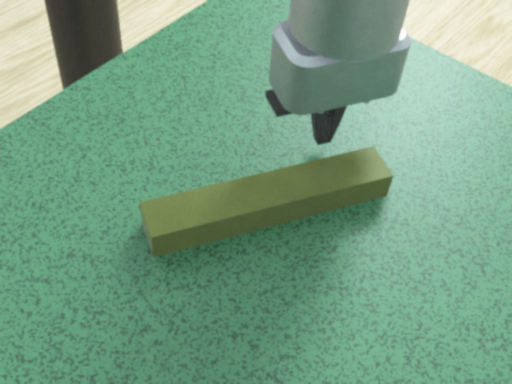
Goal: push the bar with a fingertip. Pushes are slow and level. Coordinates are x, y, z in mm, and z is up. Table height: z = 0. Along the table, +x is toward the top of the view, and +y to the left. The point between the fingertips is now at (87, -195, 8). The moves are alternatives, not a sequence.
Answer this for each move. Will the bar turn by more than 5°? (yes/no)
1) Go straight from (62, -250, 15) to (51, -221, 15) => no
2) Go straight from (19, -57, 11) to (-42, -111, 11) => yes
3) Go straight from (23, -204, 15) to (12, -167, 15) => no
